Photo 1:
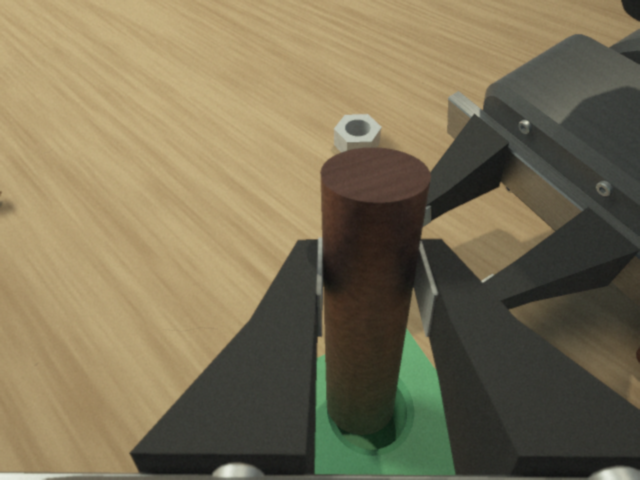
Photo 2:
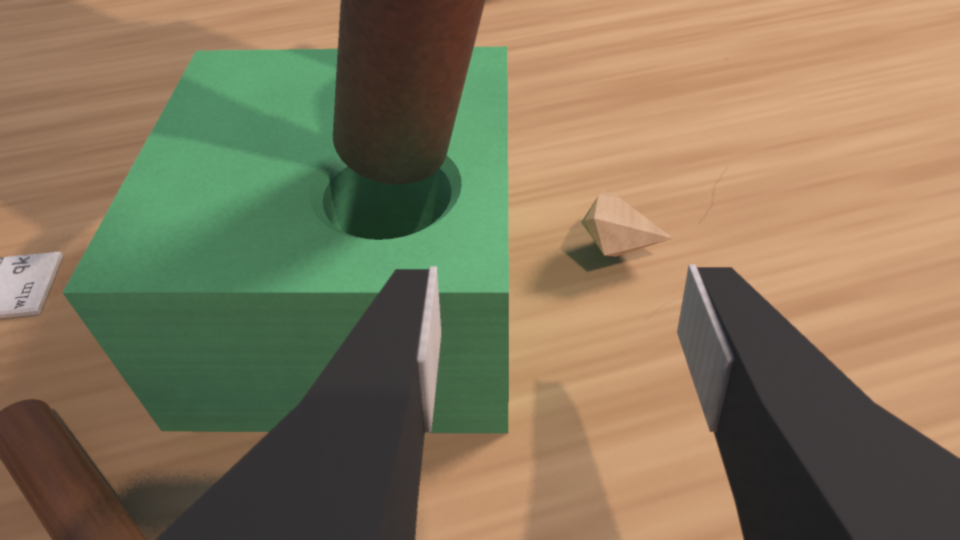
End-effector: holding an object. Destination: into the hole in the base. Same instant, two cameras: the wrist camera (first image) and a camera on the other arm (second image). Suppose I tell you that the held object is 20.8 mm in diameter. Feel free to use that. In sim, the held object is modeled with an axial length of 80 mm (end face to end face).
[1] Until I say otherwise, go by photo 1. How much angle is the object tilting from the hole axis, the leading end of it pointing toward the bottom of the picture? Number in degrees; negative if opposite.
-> 16
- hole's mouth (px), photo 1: (370, 407)
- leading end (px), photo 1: (360, 401)
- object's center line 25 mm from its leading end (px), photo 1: (363, 351)
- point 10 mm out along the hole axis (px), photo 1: (372, 398)
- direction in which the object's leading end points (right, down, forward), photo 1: [0.02, 0.78, 0.62]
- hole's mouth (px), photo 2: (386, 186)
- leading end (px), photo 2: (391, 140)
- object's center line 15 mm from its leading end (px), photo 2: (400, 76)
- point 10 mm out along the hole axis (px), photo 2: (378, 142)
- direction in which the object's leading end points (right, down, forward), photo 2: [-0.21, 0.55, 0.81]
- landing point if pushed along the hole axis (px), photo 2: (396, 174)
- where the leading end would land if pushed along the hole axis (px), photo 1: (358, 408)
